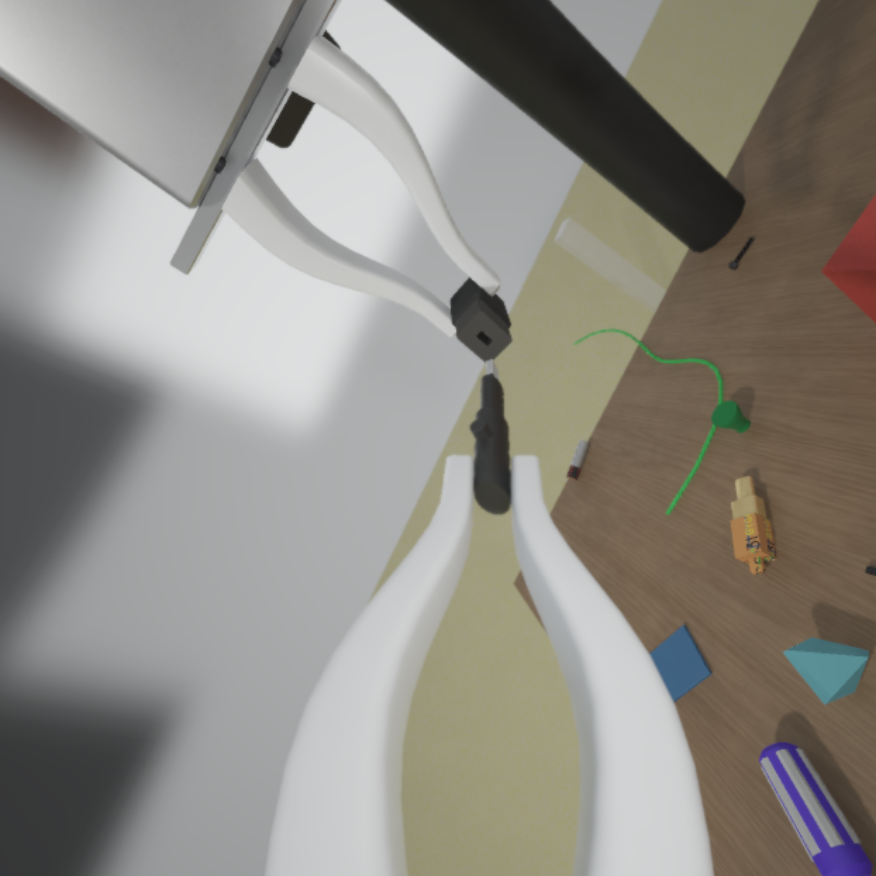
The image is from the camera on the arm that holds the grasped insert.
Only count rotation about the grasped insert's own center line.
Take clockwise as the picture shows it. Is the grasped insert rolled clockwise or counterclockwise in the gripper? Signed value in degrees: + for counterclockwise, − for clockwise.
22
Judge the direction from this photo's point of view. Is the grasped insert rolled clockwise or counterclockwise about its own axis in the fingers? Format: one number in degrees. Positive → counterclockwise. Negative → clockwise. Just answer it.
22
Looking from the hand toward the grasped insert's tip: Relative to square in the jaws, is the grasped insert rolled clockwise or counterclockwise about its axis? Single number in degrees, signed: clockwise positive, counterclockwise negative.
-22
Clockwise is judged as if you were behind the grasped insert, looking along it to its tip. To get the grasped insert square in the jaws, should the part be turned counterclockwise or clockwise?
Clockwise
